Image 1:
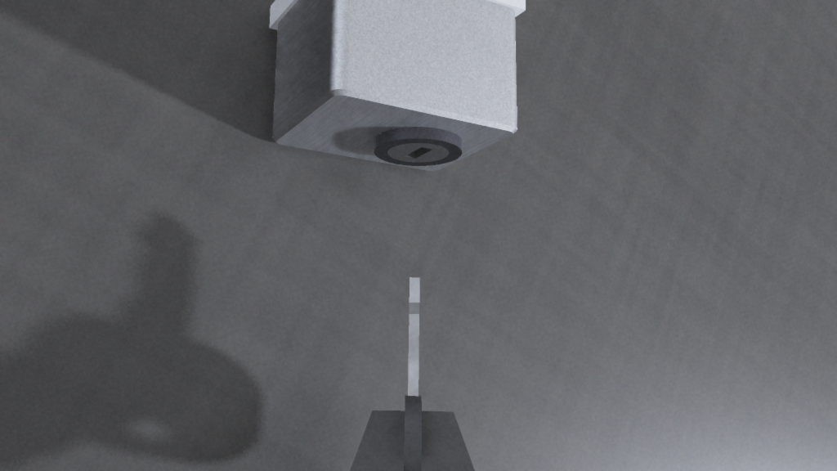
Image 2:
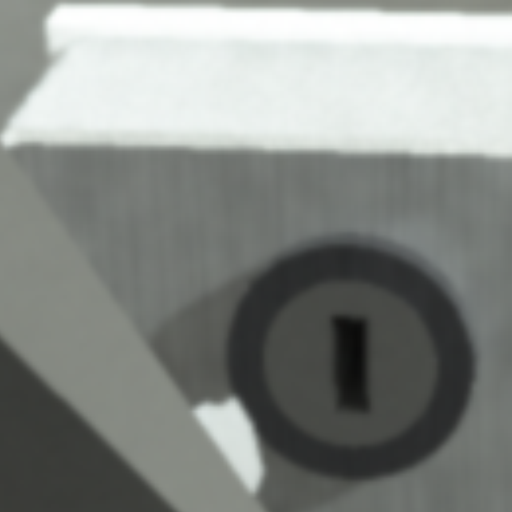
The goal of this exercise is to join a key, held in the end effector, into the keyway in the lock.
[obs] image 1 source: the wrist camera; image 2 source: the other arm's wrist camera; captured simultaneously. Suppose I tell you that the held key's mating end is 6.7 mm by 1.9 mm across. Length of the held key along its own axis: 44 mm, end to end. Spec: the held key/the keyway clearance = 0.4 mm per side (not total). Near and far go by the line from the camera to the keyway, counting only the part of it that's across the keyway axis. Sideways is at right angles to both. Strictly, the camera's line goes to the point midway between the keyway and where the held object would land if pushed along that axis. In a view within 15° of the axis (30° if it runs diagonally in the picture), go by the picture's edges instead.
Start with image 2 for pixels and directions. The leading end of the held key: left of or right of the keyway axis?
left
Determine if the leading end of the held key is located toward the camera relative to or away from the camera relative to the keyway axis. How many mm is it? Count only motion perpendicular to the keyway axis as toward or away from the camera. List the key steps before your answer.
Image 2: tip at (229, 417), keyway at (350, 364)
Image 1: tip at (414, 278), keyway at (418, 152)
Let g be the gap along the axis, d the offset away from image 2's camera, and s the offset to the right in image 2
s ≈ -6.4 mm
In image 2 it looks 5.6 mm out along the axis: 0.37 g + 0.93 d + 0.04 s = 5.6
In image 1 it looks 23.6 mm out along the axis: 0.95 g + 0.2 d + 0.24 s = 23.6
Solving: g = 27.4 mm, d = -4.6 mm
=> toward, 4.6 mm
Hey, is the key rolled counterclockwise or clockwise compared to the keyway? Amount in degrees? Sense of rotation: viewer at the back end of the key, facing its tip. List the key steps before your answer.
Across its tip, its midline runs from (221, 404) to (237, 430)
Matched to the keyway, that would run from (228, 402) to (230, 431)
So it's rolled about 29° counterclockwise
=> counterclockwise, 29°
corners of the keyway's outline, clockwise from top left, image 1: (403, 156), (421, 146), (432, 149), (414, 158)
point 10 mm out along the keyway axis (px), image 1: (417, 199)
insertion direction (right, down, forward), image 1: [0.01, -0.98, 0.21]
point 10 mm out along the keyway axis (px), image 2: (333, 415)
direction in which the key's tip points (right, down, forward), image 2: [0.06, -0.49, 0.87]
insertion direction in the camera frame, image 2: [0.05, -0.49, 0.87]
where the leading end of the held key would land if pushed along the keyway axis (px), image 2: (287, 275)
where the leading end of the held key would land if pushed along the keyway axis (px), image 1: (415, 140)
